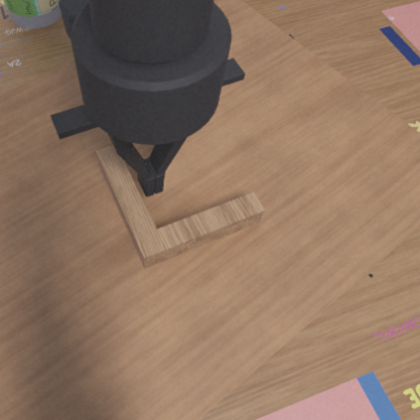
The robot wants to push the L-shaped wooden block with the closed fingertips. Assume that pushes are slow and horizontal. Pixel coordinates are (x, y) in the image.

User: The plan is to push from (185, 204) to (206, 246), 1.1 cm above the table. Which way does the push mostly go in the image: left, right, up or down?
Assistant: down

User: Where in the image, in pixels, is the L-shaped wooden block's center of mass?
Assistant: (164, 213)

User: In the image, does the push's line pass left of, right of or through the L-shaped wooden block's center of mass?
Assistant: Right of it

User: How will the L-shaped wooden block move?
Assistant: It slides, and turns clockwise by about 10° (seen from above).
